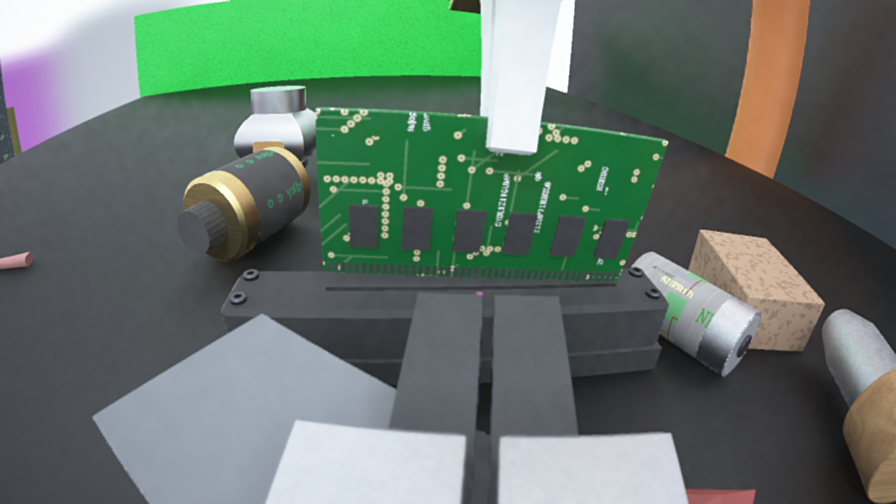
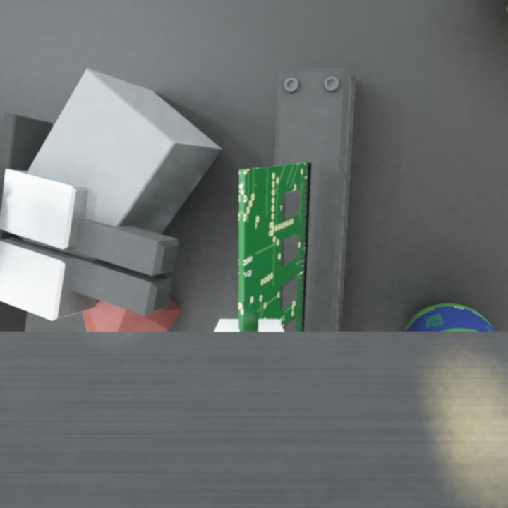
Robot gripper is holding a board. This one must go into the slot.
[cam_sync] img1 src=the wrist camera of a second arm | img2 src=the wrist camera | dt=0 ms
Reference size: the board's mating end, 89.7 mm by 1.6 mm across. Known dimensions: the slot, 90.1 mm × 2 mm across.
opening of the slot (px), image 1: x=477, y=288
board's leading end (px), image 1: x=478, y=276
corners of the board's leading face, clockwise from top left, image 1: x=332, y=269, x=609, y=278, x=611, y=282, x=331, y=272
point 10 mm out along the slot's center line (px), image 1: x=480, y=258
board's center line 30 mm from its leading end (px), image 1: x=494, y=186
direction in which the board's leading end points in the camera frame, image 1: [-0.10, 0.80, 0.59]
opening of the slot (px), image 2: x=303, y=290
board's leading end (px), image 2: x=301, y=292
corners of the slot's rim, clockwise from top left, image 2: x=305, y=167, x=311, y=168, x=300, y=402, x=295, y=401
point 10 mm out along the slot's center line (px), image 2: x=298, y=297
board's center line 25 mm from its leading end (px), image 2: x=274, y=316
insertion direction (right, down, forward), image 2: [0.27, -0.16, 0.95]
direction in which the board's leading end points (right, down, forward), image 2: [0.42, -0.20, 0.89]
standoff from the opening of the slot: 4.0 mm
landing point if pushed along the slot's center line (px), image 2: x=302, y=290
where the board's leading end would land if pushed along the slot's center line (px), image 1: x=477, y=288

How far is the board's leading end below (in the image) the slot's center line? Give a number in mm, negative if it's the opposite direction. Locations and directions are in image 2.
0.0

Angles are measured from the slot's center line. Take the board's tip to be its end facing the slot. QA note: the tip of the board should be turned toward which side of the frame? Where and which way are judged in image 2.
Left

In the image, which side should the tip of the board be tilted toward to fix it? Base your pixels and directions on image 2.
Left

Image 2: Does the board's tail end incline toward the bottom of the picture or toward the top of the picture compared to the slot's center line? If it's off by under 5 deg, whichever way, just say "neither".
neither

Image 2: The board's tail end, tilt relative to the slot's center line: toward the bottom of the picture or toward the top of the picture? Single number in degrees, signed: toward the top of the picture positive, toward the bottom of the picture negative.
-3

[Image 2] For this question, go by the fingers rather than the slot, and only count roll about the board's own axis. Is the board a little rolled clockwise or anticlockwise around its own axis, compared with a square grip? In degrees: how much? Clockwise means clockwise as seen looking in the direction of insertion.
clockwise, 1 deg

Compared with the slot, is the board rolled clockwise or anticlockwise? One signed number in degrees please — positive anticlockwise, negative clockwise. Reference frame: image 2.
0
